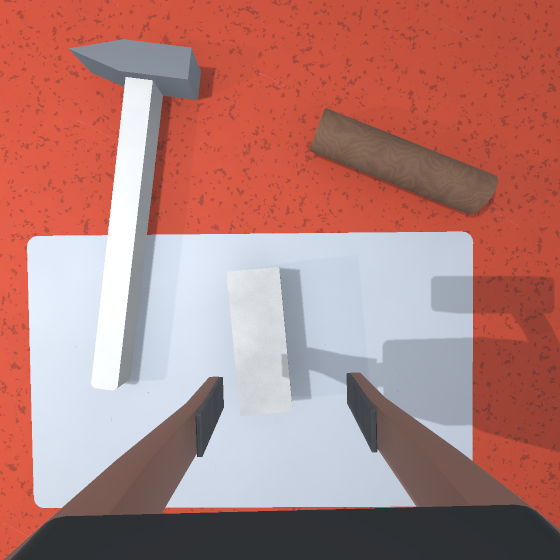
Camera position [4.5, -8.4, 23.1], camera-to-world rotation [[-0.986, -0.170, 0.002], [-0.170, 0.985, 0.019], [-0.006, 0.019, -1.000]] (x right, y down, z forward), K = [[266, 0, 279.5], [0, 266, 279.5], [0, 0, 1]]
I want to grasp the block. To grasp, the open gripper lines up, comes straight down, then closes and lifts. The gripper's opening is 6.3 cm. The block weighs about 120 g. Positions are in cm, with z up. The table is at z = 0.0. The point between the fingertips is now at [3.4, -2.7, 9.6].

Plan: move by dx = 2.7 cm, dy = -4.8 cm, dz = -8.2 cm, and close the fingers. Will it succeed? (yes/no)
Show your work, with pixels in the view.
Open fingertips: [222, 285] and [299, 282]
Their height above the table: 1.4 cm
Way in: clear.
The fingers overlap it by 1.7 cm from their tips.
Width at the pads: 3.9 cm
Once gripped, the pads press on it head-on.
Weight: about 120 g
Center of mass: [261, 337], 4.3 cm horizontally from the middle of where it's gripped
The pads can hold that.
Answer: yes
